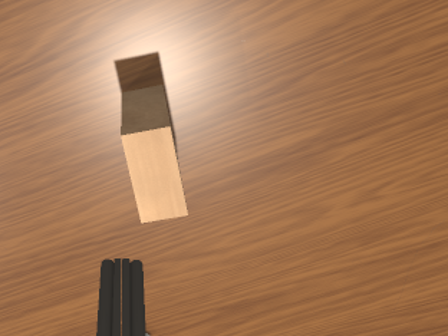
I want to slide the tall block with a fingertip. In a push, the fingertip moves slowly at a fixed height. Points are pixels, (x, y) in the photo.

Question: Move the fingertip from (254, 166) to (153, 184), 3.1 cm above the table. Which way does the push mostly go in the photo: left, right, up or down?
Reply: left

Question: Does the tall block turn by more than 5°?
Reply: Yes
